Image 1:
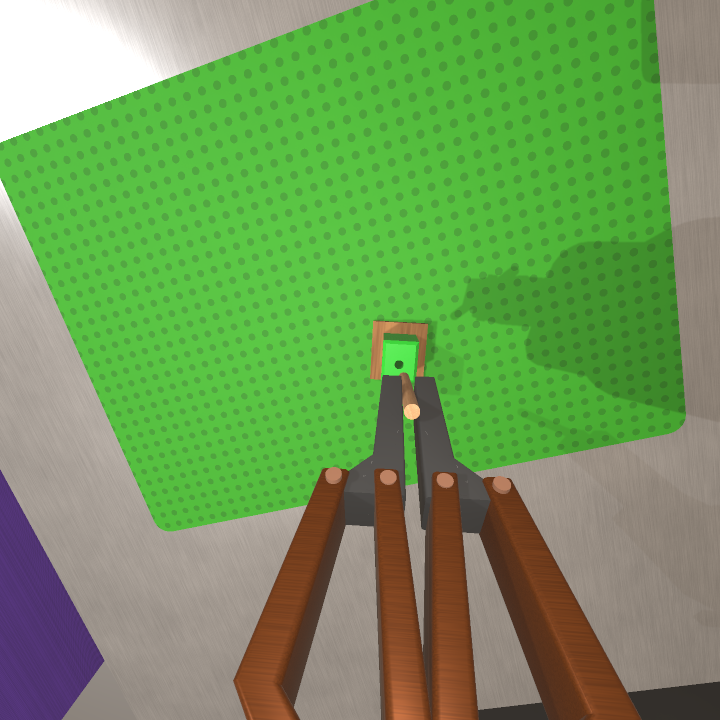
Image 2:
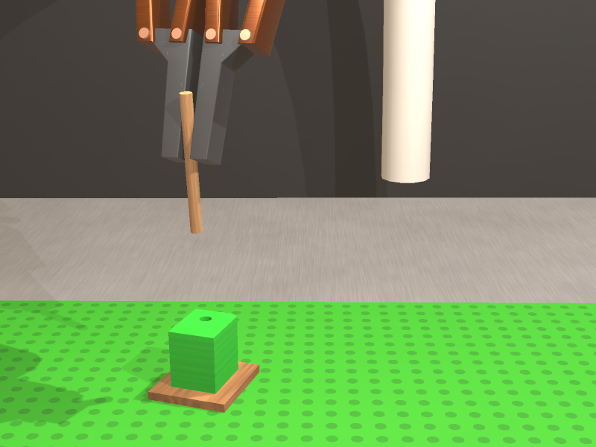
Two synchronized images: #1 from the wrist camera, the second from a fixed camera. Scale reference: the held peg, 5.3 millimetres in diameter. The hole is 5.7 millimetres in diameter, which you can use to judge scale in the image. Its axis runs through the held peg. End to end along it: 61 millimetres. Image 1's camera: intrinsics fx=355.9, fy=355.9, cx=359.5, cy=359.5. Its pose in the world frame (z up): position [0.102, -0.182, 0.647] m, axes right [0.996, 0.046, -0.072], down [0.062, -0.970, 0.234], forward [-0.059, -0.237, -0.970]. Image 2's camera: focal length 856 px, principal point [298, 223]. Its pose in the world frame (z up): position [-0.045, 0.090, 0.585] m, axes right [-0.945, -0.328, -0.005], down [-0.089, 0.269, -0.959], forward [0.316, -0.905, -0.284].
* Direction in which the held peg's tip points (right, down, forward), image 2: [0.03, 0.93, 0.38]
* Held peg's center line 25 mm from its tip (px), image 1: [406, 388]
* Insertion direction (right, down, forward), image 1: [0.07, -0.23, 0.97]
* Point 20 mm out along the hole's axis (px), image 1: [400, 373]
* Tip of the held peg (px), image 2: [196, 231]
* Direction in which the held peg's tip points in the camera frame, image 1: [0.08, -0.13, 0.99]
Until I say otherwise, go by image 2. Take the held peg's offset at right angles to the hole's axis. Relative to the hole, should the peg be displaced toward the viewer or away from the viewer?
Away from the viewer
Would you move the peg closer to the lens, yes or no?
No
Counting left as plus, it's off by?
2.4 mm
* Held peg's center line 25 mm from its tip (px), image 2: [192, 176]
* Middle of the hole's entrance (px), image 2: [205, 318]
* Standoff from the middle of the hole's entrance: 42.6 mm
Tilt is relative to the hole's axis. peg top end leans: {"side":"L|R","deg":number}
{"side":"L","deg":2}
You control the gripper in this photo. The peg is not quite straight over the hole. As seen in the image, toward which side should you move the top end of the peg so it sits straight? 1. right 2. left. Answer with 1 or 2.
1
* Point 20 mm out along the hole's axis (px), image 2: [203, 277]
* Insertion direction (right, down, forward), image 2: [0.00, 0.96, 0.28]
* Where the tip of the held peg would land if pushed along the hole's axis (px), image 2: [200, 322]
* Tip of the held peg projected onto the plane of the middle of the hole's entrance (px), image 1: [400, 357]
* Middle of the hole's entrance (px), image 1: [399, 364]
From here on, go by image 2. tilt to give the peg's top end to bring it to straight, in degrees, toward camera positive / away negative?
-5°
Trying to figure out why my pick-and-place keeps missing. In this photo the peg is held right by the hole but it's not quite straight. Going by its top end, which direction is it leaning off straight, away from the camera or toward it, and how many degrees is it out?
Toward the camera, 5°
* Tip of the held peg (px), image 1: [403, 377]
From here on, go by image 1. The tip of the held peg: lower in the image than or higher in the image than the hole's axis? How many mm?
Higher, 4.3 mm
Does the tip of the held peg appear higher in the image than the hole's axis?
Yes
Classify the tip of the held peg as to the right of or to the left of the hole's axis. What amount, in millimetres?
Right, 0.7 mm
